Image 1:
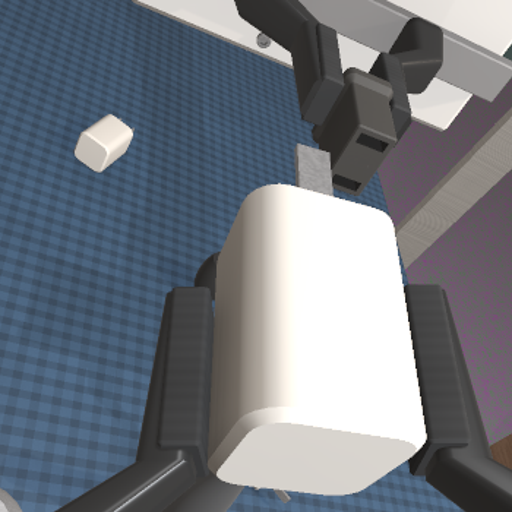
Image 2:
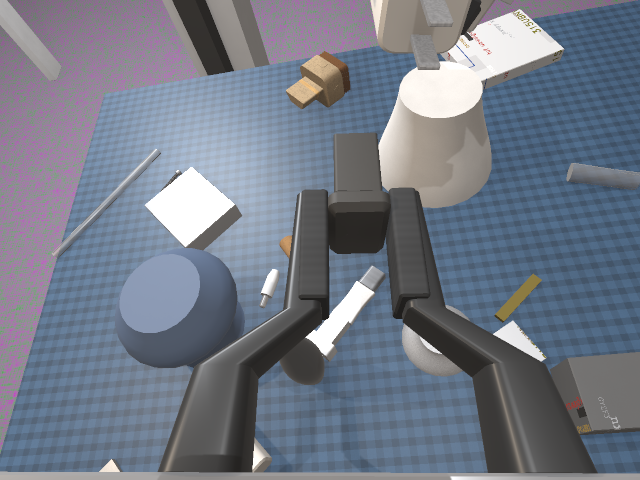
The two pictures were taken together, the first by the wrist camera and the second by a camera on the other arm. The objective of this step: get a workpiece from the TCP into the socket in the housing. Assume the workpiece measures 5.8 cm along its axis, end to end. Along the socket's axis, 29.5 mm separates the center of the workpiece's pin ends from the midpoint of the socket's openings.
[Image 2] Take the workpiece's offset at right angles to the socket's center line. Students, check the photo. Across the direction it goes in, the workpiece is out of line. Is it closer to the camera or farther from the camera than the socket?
Closer
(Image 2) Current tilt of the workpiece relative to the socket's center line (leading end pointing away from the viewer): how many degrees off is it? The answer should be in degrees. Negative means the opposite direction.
-3
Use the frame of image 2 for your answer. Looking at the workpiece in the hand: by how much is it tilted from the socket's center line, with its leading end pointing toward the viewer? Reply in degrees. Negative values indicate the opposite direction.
+3
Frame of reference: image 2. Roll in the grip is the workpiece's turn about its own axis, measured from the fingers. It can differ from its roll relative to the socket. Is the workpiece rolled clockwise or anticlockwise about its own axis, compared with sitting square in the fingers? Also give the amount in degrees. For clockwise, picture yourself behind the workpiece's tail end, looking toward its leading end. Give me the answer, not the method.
20° clockwise
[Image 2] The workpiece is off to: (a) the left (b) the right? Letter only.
b
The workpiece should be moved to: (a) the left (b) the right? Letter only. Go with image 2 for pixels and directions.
a
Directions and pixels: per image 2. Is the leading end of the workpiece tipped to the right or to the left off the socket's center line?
Right
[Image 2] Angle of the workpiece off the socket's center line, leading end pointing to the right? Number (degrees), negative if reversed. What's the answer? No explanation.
+2
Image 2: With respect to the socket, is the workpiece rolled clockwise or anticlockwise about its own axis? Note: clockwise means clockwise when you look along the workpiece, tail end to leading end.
Anticlockwise
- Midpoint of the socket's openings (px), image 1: (358,163)
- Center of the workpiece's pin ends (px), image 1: (298,175)
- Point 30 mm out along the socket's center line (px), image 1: (371,250)
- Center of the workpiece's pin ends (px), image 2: (435,47)
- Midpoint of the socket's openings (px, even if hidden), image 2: (354,157)
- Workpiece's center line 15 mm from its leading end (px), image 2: (426,19)
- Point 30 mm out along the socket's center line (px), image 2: (350,83)
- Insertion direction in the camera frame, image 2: [0.00, 0.86, -0.52]
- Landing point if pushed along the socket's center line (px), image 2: (452,123)
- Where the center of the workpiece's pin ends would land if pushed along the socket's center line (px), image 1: (293,88)
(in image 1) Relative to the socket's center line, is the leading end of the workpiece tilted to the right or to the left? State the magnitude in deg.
1° right
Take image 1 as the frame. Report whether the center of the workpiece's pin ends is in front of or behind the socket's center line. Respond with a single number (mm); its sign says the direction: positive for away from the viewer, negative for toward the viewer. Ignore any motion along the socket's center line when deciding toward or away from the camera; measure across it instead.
-22
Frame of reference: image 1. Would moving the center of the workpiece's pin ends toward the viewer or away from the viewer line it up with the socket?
Away
